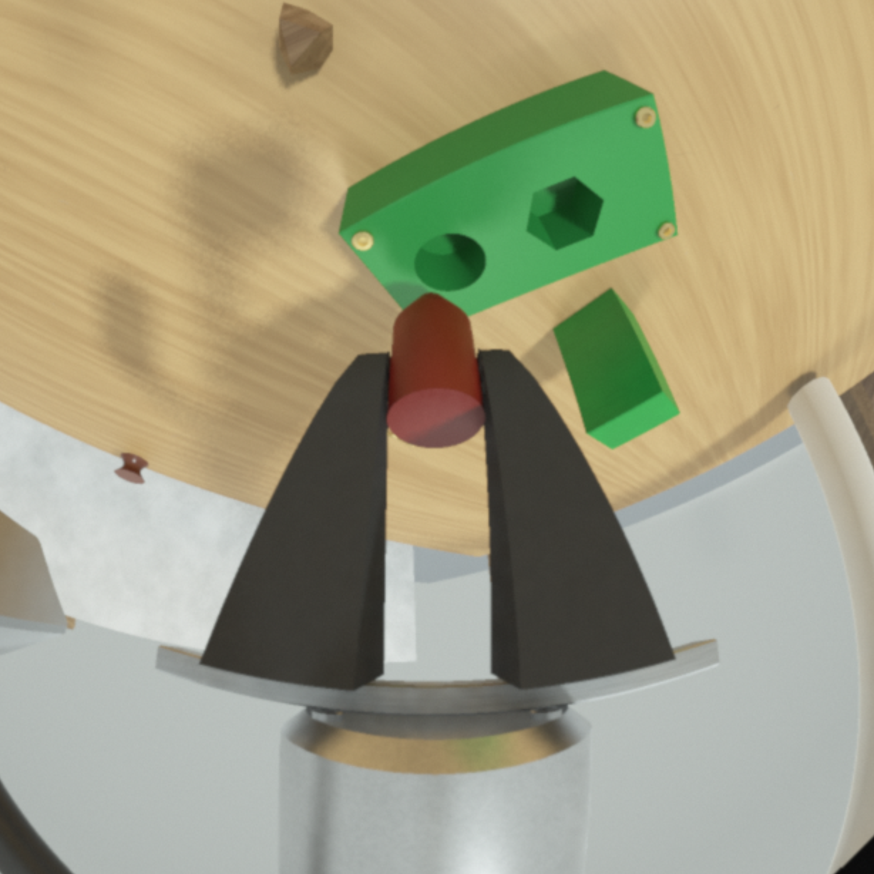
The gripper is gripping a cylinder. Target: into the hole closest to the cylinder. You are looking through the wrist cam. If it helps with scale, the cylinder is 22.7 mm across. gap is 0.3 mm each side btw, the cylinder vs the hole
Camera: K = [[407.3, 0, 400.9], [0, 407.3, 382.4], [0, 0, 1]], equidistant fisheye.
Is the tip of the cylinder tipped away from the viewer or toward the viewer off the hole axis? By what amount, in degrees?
Away, 6°

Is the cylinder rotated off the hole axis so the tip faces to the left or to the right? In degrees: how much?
Right, 1°

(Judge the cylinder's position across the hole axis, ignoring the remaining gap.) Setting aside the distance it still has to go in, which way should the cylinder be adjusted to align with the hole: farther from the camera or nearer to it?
Nearer

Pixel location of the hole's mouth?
(450, 263)

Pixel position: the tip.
(430, 303)

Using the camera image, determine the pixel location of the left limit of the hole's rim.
(414, 268)

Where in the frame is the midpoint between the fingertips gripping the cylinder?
(433, 355)

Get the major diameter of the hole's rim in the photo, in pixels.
72 px

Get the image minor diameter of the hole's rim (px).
58 px

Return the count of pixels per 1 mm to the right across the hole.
3.1

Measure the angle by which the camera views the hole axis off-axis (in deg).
36°

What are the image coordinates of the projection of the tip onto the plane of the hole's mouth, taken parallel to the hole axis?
(428, 281)
